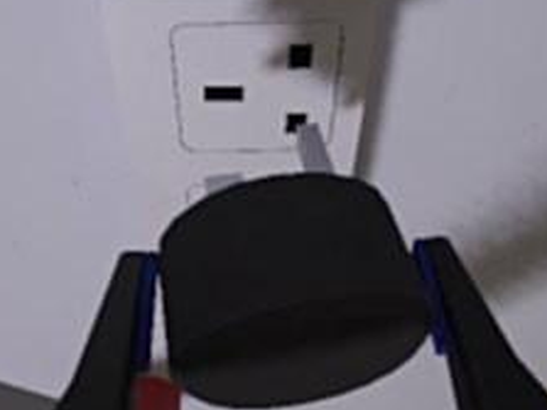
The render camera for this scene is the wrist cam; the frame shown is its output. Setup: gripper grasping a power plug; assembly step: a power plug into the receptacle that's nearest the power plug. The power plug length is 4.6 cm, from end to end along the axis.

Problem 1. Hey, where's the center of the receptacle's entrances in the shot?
(256, 93)
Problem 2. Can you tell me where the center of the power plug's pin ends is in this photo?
(258, 174)
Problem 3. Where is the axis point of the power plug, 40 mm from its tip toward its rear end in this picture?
(301, 340)
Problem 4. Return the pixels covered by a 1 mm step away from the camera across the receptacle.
3.0
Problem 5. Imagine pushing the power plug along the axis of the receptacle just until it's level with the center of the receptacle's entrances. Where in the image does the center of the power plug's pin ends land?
(255, 105)
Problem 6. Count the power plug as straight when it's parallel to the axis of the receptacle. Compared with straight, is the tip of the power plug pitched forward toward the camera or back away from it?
The tip is pitched back away from the camera.
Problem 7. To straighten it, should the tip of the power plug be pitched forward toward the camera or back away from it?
The tip should be pitched forward toward the camera.
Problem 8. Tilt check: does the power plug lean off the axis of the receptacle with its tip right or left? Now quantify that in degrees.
Left, 8°
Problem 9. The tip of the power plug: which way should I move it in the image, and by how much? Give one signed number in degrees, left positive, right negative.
-8°
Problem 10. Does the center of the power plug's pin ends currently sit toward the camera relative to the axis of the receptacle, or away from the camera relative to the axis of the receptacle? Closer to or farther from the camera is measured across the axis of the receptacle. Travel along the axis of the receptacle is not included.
Away
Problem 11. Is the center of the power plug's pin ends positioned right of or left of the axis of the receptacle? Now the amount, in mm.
Left, 1 mm
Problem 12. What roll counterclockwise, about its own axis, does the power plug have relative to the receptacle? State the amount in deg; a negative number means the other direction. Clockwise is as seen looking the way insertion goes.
0
